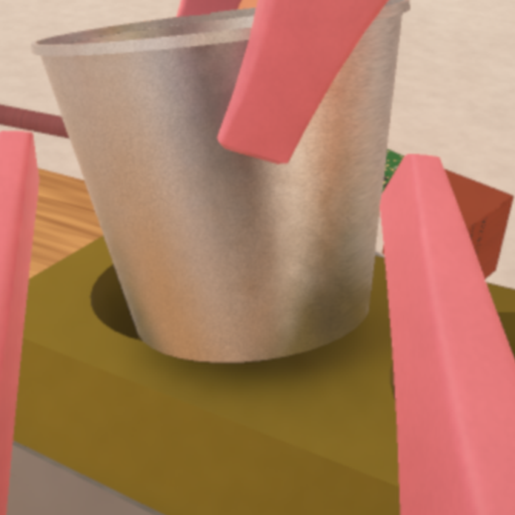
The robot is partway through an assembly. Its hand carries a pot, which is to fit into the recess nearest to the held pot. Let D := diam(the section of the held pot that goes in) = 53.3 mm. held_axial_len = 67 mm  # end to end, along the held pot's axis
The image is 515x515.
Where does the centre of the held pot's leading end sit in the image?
[252, 311]

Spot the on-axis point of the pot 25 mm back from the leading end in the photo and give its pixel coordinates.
[240, 207]

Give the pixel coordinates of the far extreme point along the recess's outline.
[198, 237]

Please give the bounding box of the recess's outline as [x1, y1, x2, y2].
[90, 236, 307, 345]

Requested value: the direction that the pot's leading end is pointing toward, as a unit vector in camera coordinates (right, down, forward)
[0.11, 0.97, 0.22]

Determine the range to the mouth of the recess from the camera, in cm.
23.0 cm

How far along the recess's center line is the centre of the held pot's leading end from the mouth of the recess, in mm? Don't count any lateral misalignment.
4.7 mm

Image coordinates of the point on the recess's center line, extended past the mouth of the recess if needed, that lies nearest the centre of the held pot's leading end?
[197, 268]

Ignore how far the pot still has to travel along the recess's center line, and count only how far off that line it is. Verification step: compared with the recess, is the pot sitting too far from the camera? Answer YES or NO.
NO

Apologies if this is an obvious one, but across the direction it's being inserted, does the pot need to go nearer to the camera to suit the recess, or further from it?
further

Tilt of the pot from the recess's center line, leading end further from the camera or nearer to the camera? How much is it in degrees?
10° nearer

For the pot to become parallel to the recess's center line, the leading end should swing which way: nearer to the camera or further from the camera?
further

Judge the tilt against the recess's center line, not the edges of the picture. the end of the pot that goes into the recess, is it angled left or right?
right
